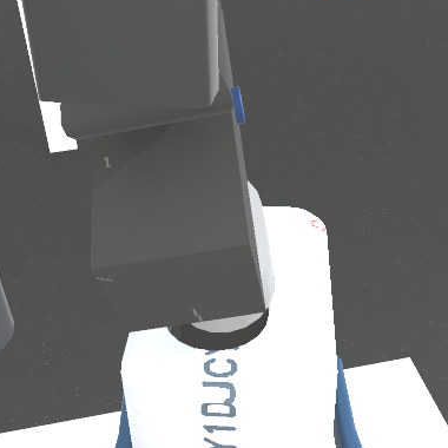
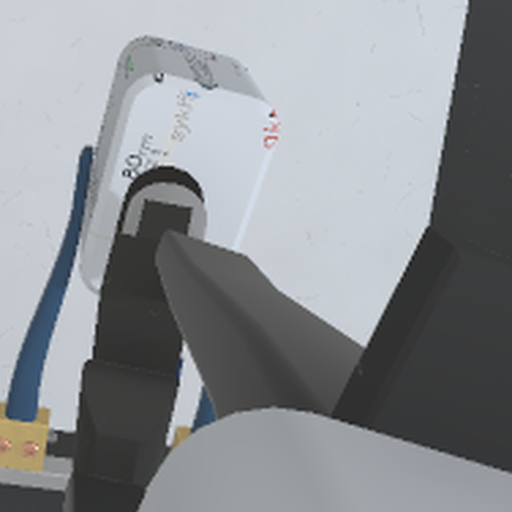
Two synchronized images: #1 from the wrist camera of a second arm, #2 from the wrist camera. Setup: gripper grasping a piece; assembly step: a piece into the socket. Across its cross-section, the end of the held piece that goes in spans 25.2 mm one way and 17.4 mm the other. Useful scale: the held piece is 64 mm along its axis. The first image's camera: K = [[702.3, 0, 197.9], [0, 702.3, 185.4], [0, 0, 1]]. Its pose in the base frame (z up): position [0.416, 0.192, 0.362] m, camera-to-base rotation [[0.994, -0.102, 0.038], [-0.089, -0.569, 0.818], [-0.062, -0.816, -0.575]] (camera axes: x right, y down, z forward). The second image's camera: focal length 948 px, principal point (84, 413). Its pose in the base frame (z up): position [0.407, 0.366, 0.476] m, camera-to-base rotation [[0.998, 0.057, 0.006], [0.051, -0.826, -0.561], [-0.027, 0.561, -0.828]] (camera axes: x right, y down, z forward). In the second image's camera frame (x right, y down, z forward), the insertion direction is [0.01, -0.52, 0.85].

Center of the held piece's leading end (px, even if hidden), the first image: (222, 268)
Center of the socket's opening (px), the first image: (218, 297)
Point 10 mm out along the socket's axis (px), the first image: (216, 252)
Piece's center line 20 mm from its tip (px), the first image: (202, 204)
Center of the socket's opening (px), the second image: (158, 221)
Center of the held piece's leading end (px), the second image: (165, 227)
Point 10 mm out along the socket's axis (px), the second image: (161, 237)
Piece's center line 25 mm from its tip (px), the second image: (148, 306)
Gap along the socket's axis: 5.7 mm
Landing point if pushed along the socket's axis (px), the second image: (163, 218)
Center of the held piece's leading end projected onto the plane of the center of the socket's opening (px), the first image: (223, 293)
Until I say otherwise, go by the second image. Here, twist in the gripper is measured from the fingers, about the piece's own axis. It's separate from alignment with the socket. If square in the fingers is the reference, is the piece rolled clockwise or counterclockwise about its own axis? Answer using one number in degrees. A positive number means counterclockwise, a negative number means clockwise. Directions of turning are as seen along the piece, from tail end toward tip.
11
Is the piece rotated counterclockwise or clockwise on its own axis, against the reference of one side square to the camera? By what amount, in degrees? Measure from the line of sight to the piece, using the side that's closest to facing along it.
1° counterclockwise
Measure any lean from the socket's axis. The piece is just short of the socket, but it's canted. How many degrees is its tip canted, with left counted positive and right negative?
-15°
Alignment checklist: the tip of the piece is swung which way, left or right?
right
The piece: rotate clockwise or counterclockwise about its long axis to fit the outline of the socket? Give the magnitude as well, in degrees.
8° clockwise
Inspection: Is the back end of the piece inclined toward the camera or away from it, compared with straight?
The back end is inclined 18° away from the camera.
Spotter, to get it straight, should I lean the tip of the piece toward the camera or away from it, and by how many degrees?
Away from the camera, 18°
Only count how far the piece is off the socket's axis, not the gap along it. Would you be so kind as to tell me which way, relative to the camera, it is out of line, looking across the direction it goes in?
Toward the camera
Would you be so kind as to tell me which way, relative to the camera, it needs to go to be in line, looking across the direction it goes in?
Away from the camera
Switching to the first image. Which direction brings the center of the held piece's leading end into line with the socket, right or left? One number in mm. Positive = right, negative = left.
-1.0
